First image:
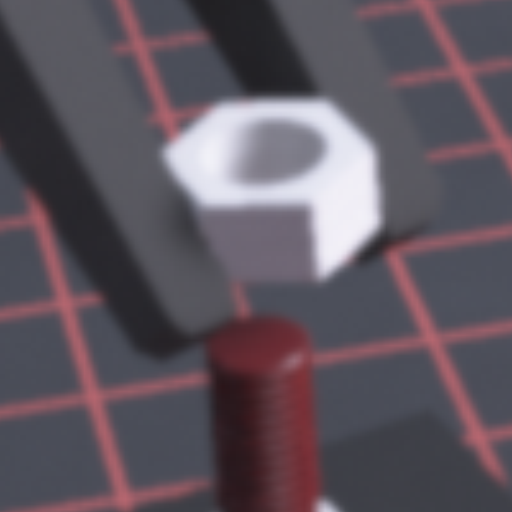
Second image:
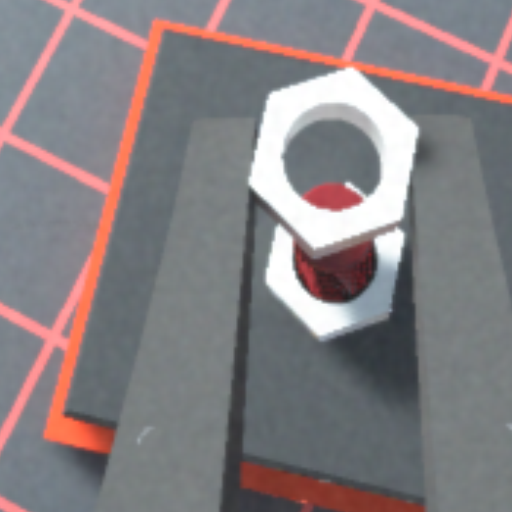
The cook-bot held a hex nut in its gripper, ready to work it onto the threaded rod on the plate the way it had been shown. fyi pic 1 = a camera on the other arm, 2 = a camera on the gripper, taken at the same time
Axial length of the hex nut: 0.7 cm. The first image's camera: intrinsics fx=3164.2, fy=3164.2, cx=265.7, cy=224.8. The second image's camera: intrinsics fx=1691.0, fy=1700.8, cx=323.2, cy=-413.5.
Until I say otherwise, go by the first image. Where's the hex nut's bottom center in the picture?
(274, 232)

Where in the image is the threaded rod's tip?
(257, 341)

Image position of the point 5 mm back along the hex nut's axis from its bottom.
(267, 173)

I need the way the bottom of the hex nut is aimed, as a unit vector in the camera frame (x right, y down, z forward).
[0.09, 0.83, 0.55]

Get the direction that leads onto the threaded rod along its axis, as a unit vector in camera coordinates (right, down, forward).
[0.05, 0.85, 0.53]

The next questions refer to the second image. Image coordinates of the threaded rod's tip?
(332, 226)

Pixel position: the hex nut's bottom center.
(331, 170)

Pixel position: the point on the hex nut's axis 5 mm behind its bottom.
(333, 159)

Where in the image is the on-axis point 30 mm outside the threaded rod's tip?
(328, 163)

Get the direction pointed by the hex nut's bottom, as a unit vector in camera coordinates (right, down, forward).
[-0.03, 0.49, 0.87]

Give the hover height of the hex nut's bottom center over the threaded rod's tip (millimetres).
10.8 mm

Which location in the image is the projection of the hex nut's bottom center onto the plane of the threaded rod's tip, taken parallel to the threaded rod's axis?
(332, 193)

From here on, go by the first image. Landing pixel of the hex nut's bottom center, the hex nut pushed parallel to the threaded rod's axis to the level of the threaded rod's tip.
(282, 358)

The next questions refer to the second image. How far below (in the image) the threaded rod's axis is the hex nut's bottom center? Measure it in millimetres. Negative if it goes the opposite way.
-2.9

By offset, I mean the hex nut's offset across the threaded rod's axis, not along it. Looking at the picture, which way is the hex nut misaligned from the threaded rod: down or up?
Up

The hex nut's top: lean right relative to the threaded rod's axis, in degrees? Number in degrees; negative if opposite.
+3

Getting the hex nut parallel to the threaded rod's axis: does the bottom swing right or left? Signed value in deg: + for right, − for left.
+3

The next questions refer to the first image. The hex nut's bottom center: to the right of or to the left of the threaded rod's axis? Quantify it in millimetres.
Right, 1.7 mm

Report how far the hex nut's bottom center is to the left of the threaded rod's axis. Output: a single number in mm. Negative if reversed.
-1.7
